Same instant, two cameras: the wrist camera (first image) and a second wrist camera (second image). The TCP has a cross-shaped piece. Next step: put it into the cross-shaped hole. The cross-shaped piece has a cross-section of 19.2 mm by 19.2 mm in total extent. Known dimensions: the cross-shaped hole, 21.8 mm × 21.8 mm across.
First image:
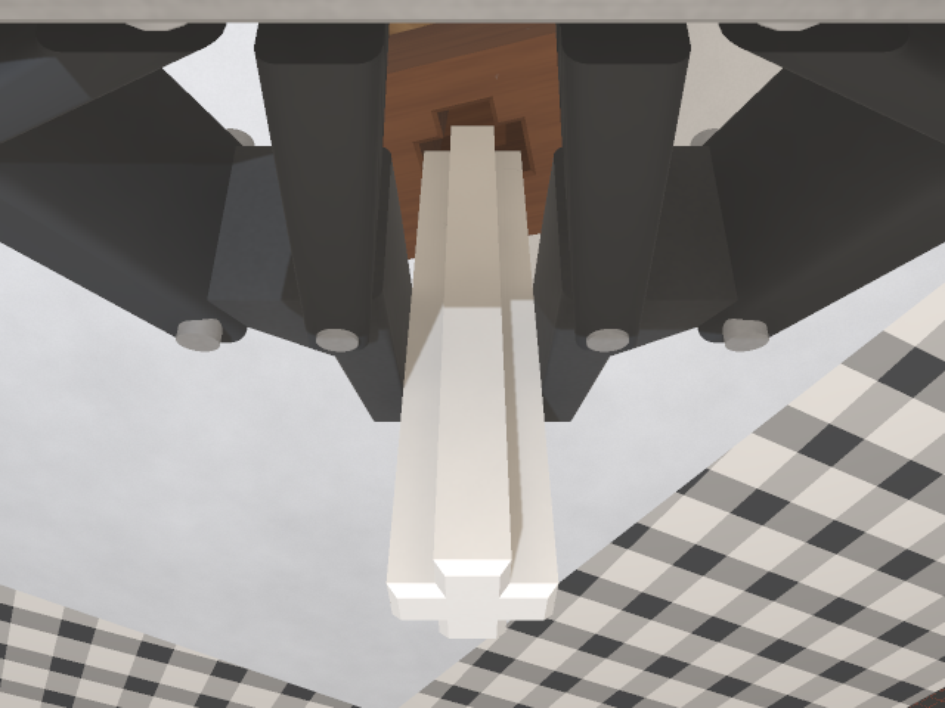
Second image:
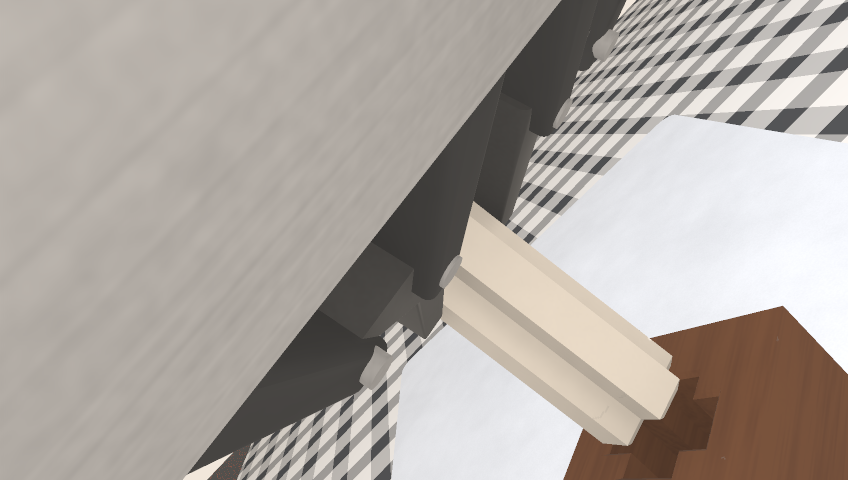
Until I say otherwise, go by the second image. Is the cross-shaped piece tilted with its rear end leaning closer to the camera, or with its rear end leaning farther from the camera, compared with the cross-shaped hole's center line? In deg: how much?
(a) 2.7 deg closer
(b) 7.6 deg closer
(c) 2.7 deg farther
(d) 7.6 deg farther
d
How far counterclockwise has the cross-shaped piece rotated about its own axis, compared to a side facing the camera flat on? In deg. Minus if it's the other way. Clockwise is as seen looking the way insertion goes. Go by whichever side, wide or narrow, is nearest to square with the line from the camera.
21.5
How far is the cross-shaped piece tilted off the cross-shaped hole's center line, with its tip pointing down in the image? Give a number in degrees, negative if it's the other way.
-5.5
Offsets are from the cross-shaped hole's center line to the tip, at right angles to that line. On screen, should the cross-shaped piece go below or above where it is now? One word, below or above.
below
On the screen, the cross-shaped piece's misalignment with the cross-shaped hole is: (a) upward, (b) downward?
(a) upward
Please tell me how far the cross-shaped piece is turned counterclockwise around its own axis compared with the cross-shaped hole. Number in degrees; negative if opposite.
-13.8
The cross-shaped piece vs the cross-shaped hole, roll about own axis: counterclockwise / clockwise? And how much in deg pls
clockwise, 13.8 deg
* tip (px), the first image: (472, 165)
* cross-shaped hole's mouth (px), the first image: (475, 158)
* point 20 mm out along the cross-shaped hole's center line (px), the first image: (472, 199)
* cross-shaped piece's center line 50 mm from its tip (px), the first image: (472, 340)
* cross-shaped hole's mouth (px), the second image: (658, 423)
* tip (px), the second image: (642, 403)
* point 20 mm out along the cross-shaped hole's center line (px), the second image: (587, 356)
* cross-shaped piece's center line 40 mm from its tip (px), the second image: (473, 273)
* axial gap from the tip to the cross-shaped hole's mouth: 6 mm
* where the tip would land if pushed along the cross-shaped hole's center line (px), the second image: (662, 422)
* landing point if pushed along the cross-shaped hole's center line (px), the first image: (473, 155)
